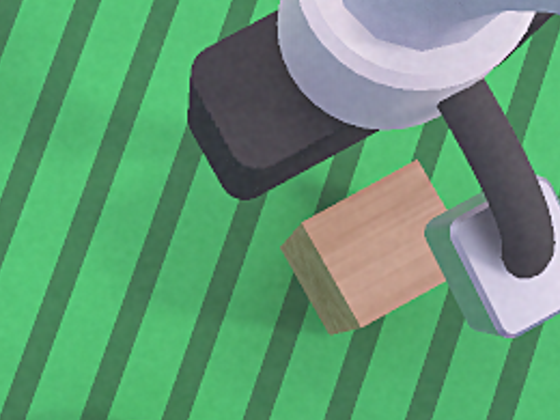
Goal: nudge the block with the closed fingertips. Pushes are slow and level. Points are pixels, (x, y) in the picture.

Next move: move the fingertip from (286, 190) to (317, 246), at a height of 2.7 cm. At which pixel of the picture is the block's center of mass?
(369, 254)

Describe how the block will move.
It slides, and turns counterclockwise by about 10° (seen from above).
